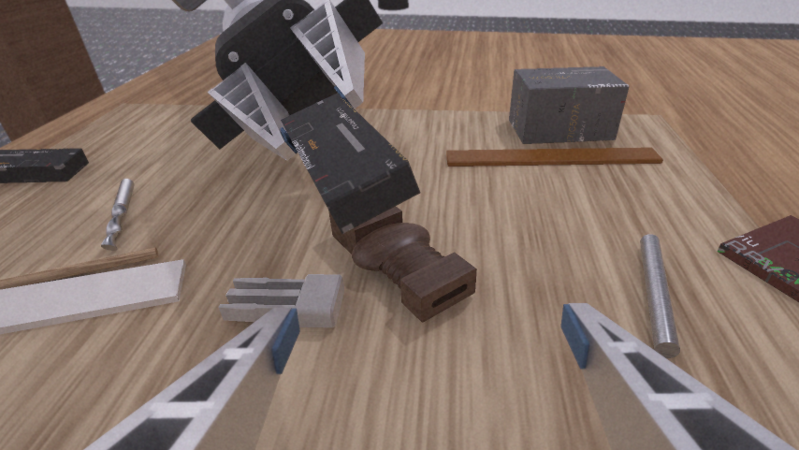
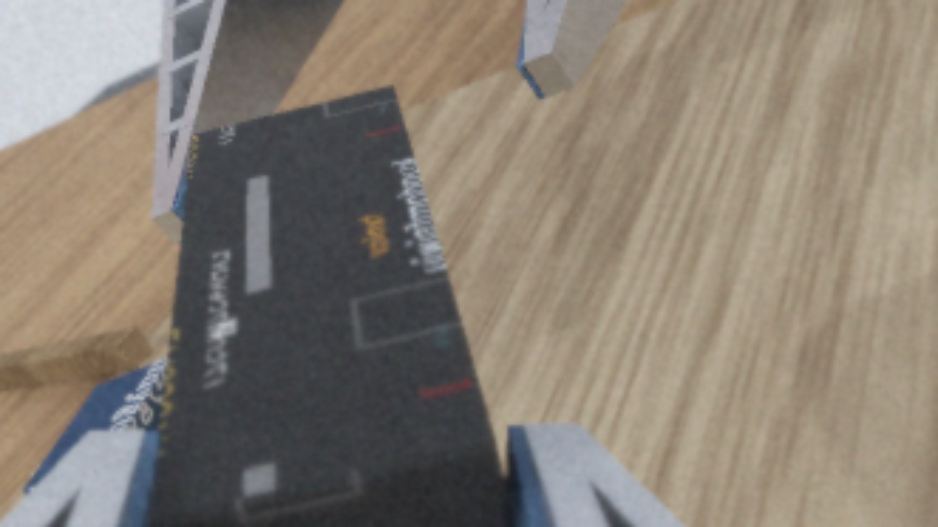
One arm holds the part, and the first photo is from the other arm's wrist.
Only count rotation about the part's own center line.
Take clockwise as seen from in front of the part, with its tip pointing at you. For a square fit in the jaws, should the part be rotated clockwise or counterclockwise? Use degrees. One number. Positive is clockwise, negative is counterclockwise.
-13
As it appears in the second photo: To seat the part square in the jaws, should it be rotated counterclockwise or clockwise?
clockwise
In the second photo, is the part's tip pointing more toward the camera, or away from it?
away
